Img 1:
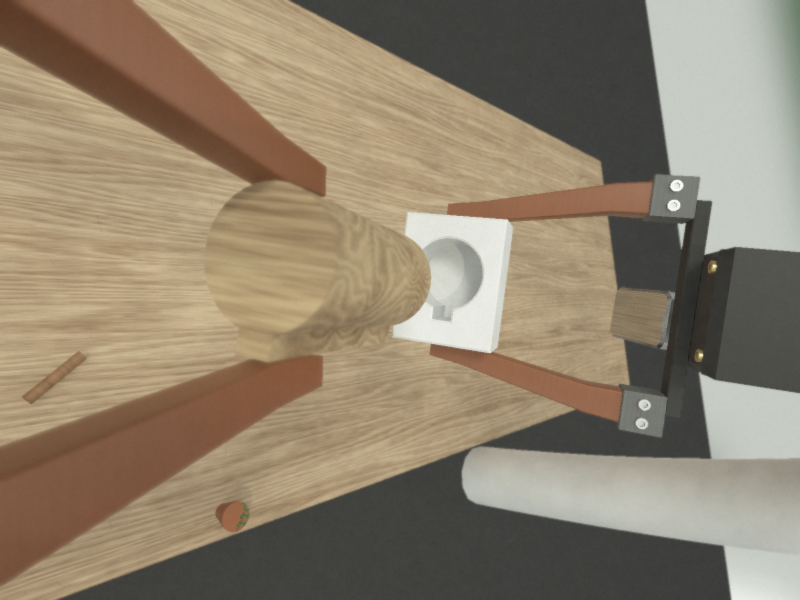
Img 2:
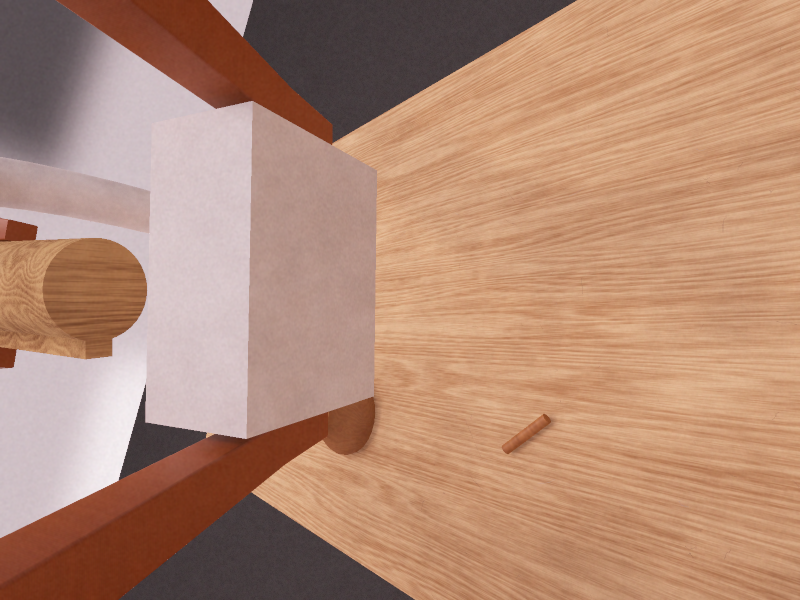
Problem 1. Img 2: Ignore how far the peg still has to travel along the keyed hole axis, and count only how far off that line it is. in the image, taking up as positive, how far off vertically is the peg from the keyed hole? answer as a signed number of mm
-6 mm

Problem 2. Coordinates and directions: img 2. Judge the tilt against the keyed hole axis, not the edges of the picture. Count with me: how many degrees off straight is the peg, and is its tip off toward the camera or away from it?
2 degrees, toward the camera.

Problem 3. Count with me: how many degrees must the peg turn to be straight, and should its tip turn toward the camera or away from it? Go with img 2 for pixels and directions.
2 degrees, away from the camera.

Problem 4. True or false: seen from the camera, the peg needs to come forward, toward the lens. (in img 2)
True

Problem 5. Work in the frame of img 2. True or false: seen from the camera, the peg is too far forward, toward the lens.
False
